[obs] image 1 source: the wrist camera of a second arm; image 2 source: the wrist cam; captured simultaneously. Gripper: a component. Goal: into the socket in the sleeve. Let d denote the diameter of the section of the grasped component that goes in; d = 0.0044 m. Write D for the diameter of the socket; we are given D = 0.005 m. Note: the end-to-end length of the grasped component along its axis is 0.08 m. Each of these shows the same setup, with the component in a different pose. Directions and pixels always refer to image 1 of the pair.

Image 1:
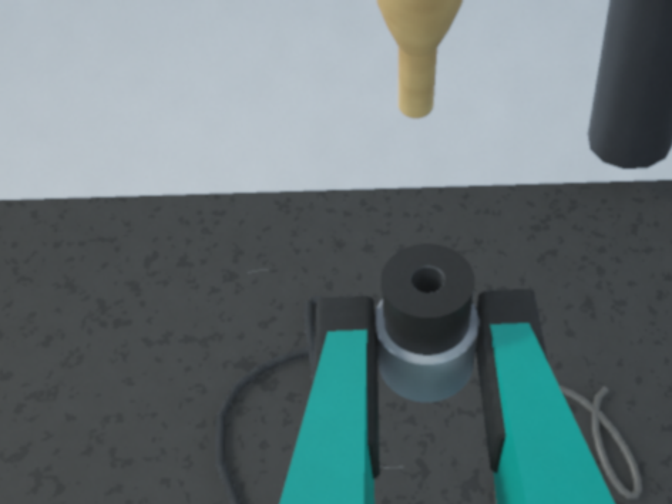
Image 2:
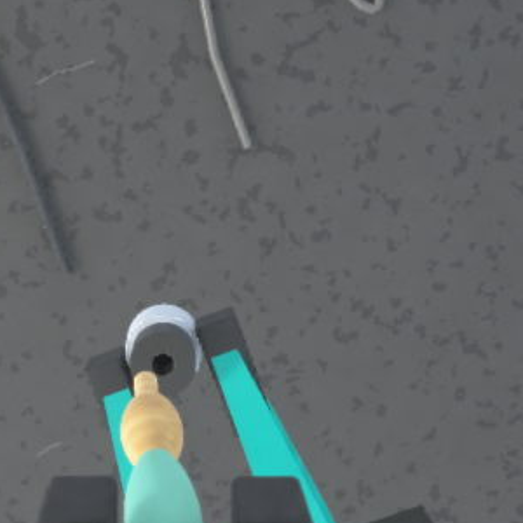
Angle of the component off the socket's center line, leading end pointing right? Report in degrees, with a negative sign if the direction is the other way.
-2
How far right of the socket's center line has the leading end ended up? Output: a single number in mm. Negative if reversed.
-2
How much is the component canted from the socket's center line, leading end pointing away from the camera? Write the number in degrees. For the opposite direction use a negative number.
9
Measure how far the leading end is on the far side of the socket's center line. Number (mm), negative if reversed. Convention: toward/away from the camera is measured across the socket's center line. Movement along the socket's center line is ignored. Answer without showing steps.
5
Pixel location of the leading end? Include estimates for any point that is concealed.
(415, 105)

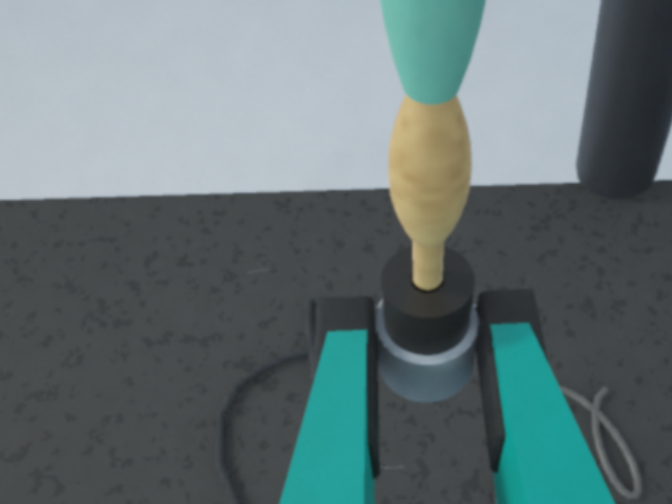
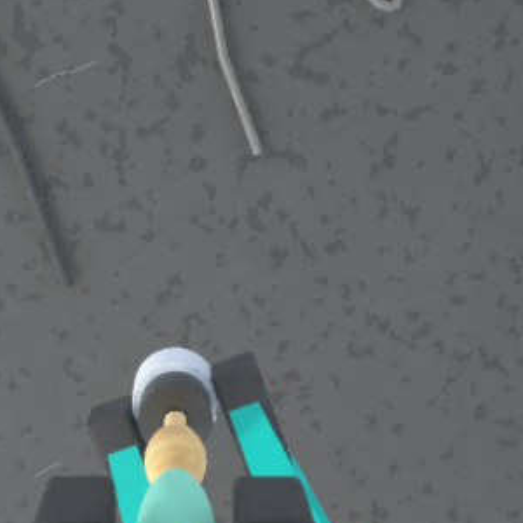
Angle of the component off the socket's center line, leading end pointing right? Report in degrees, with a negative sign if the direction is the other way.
0
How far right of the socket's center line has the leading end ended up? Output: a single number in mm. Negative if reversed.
0
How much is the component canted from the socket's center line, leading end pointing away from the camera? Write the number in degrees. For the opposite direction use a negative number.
0
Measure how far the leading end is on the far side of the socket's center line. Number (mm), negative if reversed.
0
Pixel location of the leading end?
(427, 278)

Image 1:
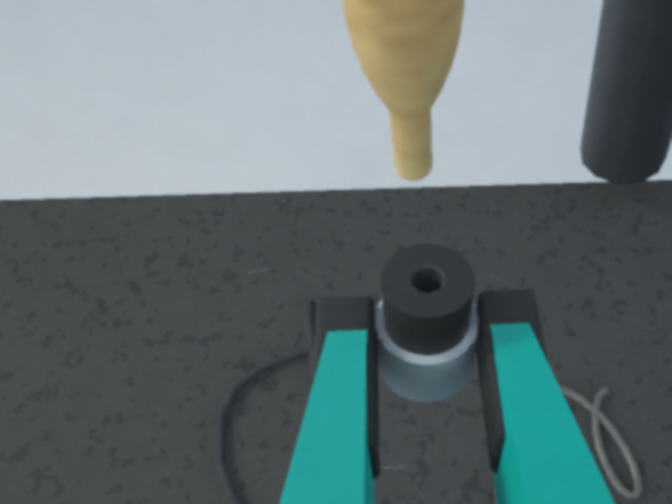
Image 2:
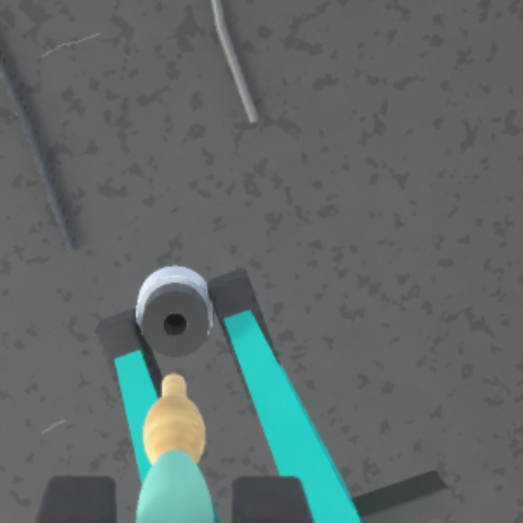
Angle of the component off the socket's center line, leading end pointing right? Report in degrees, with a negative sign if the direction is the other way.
2
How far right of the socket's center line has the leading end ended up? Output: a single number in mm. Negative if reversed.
-2
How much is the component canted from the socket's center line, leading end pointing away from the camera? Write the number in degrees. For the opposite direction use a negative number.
7
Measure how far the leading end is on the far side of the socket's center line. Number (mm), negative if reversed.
-5
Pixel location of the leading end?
(413, 166)

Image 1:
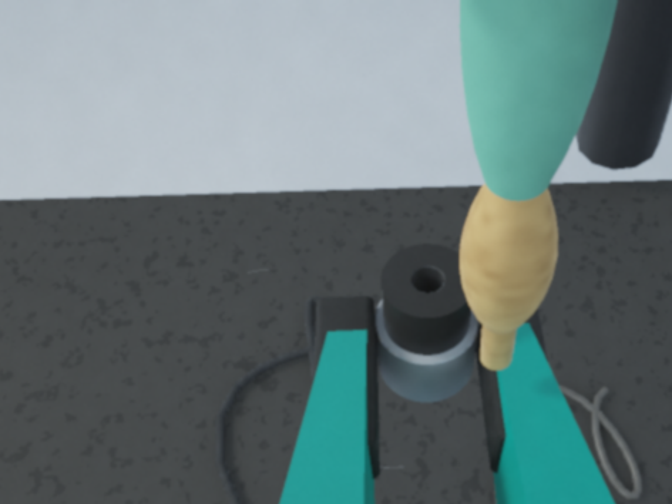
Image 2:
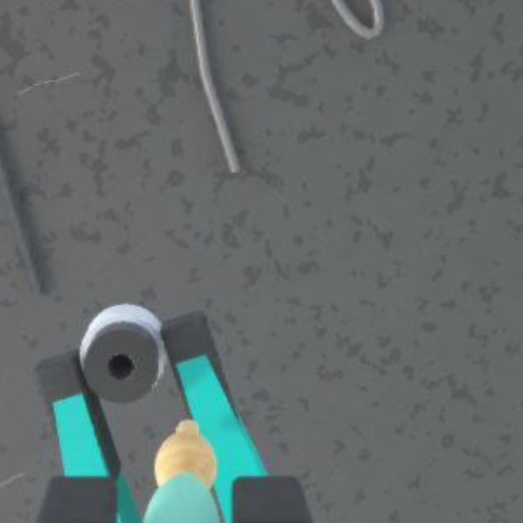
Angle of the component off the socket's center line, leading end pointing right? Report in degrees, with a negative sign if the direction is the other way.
2
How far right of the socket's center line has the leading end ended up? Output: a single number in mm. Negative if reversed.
11
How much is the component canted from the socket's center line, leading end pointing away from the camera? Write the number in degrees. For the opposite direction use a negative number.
1
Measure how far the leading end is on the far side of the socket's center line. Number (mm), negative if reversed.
-14
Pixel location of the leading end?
(496, 357)

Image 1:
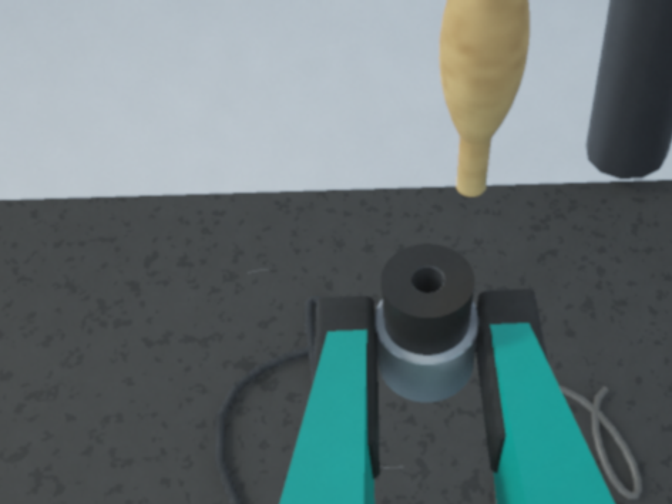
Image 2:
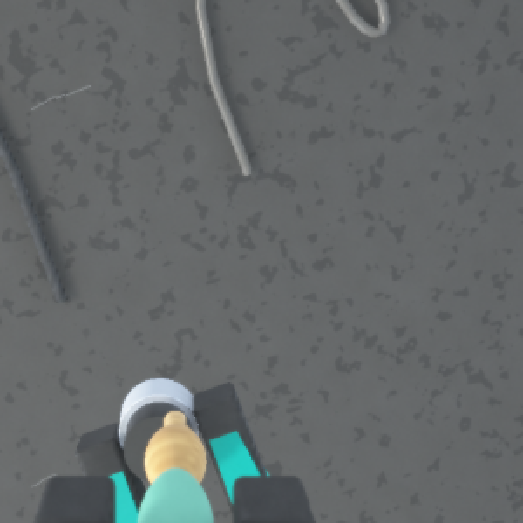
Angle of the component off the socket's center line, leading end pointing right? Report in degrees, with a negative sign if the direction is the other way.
0
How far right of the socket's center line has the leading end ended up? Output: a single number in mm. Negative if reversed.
6
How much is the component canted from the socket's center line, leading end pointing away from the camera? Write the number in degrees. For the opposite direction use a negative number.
0
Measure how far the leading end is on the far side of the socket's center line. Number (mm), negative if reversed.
9
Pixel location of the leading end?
(471, 186)

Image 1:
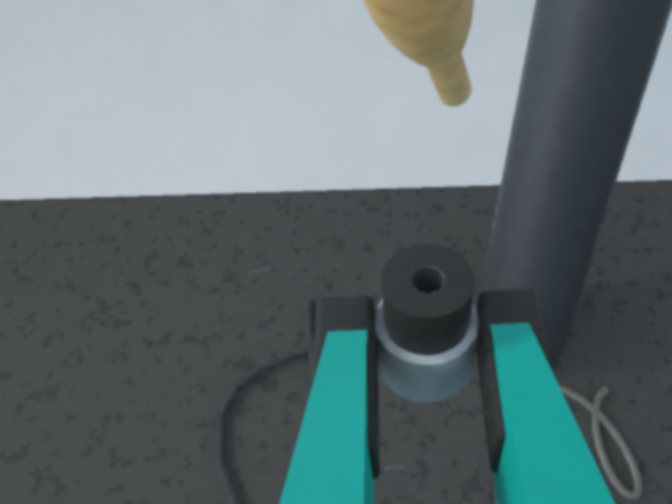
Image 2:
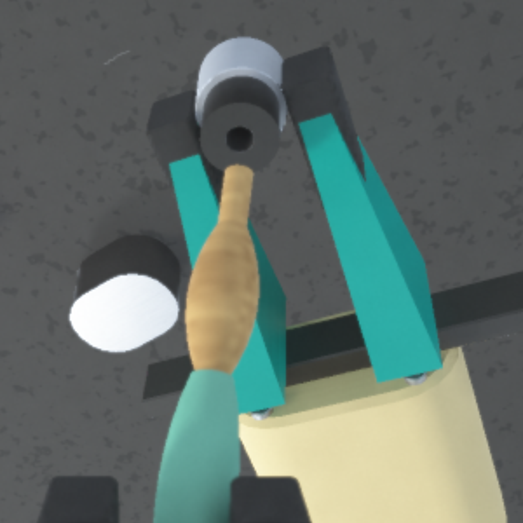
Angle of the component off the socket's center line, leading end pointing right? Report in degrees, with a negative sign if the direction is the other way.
12
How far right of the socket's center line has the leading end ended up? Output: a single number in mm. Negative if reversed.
3
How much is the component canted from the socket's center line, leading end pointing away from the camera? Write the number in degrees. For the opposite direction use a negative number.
27
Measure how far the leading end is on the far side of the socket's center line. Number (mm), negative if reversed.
9
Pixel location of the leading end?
(455, 91)
